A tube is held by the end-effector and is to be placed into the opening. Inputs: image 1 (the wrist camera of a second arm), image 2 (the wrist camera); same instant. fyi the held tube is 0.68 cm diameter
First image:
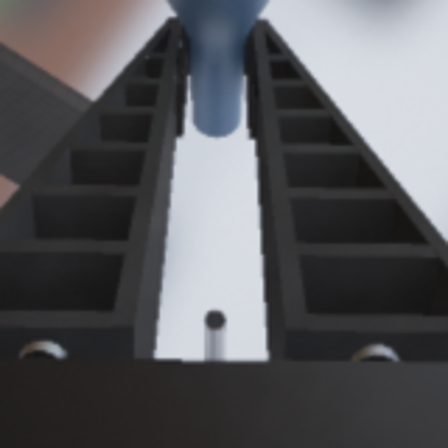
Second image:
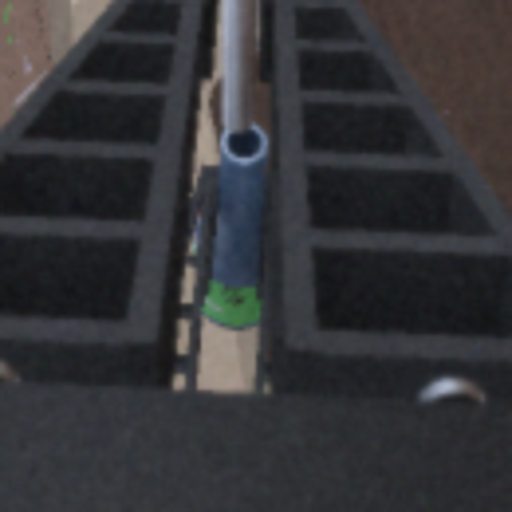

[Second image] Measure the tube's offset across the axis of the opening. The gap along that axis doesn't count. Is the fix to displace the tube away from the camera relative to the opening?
Yes
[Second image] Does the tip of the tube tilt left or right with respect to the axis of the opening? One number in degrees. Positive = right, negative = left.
0
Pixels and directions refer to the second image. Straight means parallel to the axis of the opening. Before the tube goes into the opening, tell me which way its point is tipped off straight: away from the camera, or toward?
Away
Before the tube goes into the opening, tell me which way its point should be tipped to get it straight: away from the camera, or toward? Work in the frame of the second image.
Toward
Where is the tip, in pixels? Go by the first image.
(215, 319)
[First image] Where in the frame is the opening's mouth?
(216, 117)
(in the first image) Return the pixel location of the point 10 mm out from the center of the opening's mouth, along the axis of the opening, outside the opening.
(216, 138)
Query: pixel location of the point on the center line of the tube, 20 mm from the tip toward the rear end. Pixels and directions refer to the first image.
(215, 345)
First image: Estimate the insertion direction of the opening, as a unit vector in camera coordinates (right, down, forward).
[0.01, -0.65, -0.76]
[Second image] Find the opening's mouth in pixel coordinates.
(244, 142)
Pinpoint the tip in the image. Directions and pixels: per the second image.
(237, 118)
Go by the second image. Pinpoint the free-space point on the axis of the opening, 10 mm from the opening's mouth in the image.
(245, 123)
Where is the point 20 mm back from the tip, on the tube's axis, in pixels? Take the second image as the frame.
(239, 69)
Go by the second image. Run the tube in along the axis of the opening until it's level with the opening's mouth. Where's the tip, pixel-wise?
(232, 245)
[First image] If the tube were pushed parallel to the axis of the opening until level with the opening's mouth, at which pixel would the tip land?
(216, 220)
